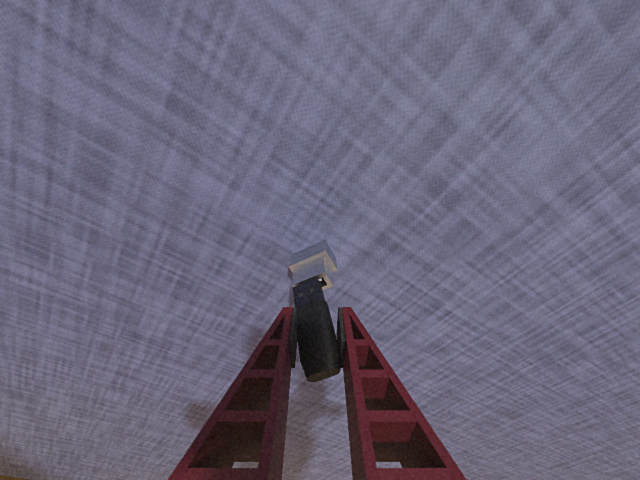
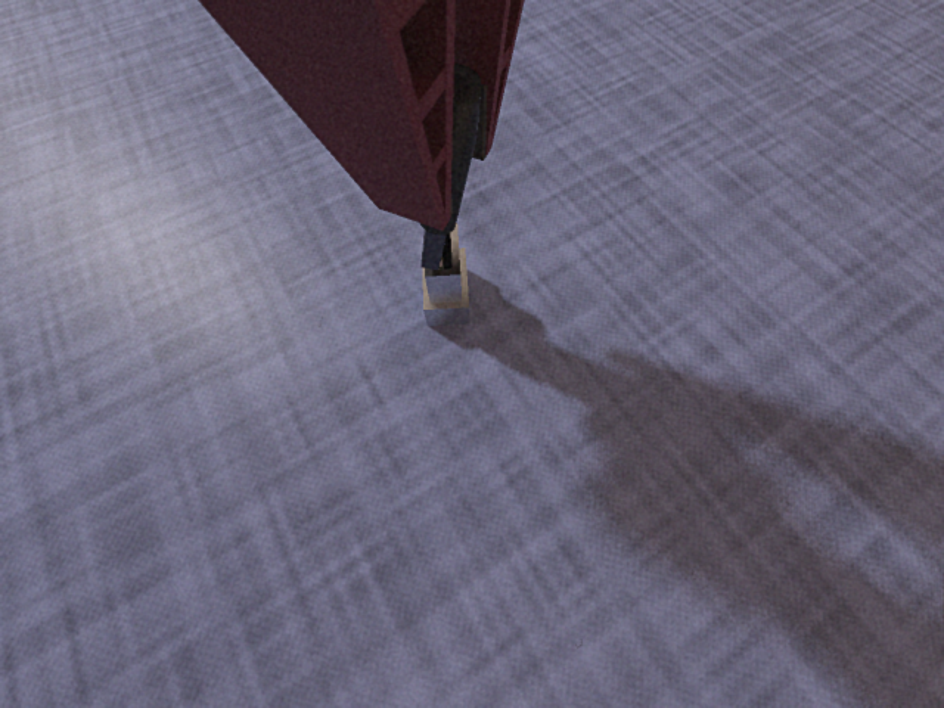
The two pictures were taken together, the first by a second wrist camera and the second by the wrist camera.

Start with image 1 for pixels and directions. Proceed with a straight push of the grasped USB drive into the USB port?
Not yet. Swing the grasped USB drive's tail end 11° to the left and 9° nearer to the camera, pivoting on its tip. Roll it 5° anticlockwise, as seen from its tail end. Move the grasped USB drive 2.6 mm to the right and 1.5 mm further from the camera. Then slide it straight in.
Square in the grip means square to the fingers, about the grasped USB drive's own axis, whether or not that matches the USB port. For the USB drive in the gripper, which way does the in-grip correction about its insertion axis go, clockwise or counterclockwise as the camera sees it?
clockwise
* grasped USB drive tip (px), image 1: (306,284)
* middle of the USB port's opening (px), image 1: (312,285)
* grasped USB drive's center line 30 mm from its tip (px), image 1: (319,351)
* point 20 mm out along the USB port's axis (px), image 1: (311,321)
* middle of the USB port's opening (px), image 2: (441,248)
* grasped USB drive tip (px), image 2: (431,251)
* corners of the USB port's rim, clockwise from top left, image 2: (431,229), (450,228), (452,268), (432,269)
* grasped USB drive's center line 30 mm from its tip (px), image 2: (451,133)
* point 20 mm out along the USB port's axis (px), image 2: (434,185)
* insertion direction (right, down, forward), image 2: [0.01, 0.36, 0.93]
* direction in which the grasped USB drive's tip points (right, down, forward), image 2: [-0.21, 0.44, 0.87]
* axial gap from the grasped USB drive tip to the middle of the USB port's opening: 1.2 mm
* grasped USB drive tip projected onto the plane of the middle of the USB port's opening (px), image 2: (431,254)
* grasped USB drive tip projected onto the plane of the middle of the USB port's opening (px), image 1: (306,283)
